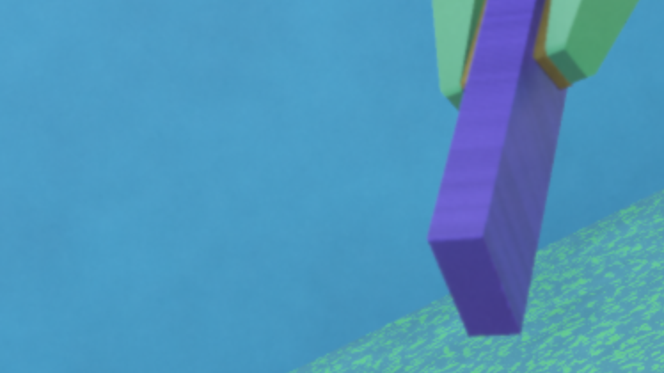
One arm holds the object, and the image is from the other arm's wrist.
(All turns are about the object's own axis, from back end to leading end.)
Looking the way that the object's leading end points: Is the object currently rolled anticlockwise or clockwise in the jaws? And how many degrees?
20.5° anticlockwise

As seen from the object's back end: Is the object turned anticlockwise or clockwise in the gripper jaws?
anticlockwise

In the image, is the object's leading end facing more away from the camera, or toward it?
toward

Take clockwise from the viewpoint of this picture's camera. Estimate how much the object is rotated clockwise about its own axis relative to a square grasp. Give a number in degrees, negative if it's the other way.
20.5

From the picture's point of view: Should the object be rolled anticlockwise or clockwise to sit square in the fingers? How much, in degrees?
20.5° anticlockwise
